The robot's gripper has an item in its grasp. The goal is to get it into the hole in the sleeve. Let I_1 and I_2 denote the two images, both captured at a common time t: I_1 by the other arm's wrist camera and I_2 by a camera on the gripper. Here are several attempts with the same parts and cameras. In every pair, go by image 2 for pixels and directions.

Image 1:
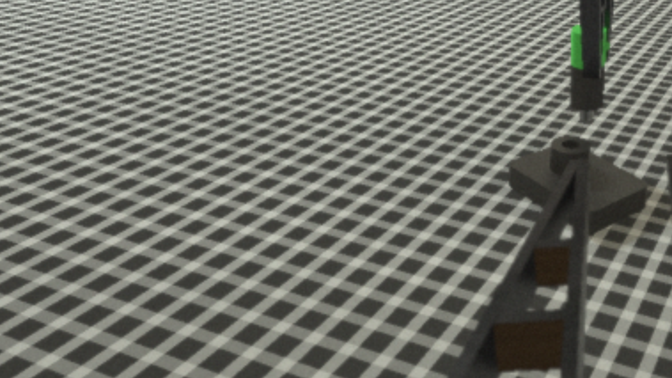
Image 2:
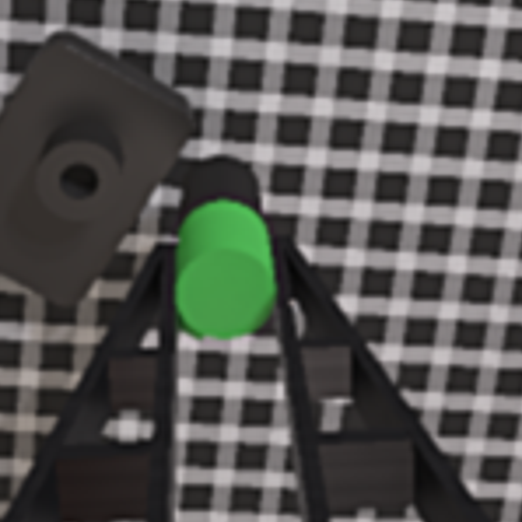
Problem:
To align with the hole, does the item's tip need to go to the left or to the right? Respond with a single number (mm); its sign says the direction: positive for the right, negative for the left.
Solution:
-23
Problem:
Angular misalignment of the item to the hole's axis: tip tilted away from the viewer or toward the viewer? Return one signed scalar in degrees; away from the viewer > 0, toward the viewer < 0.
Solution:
2
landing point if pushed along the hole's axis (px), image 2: (219, 175)
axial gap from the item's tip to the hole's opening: 0 mm

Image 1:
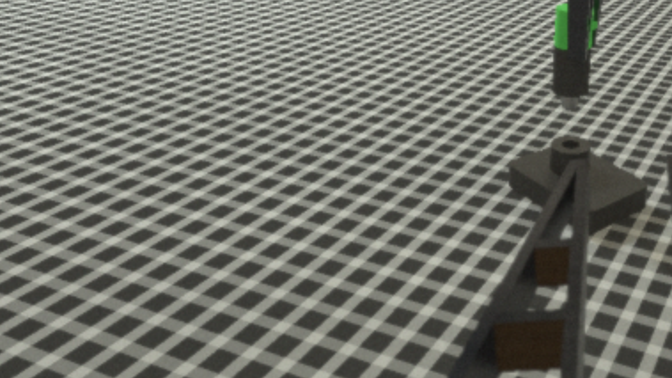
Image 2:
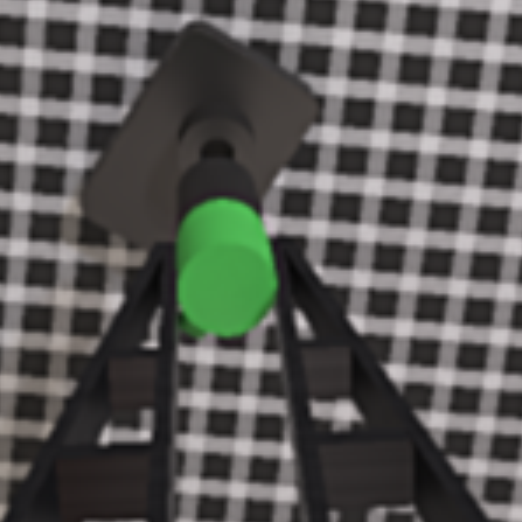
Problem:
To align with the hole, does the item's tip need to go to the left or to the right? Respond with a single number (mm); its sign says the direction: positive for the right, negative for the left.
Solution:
1
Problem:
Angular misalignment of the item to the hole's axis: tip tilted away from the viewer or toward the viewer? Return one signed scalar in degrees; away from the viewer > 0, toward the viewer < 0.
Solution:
1
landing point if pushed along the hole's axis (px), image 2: (213, 148)
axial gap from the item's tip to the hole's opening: 13 mm
